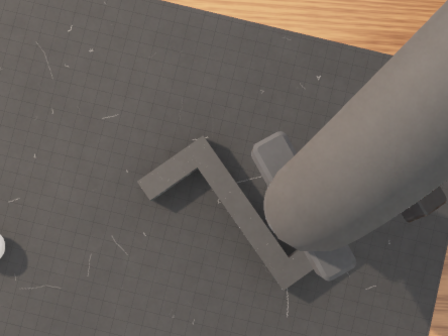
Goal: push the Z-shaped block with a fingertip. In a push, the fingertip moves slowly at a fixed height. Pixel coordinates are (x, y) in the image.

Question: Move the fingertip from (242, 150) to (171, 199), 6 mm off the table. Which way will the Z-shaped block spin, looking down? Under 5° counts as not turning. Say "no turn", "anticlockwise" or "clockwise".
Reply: anticlockwise
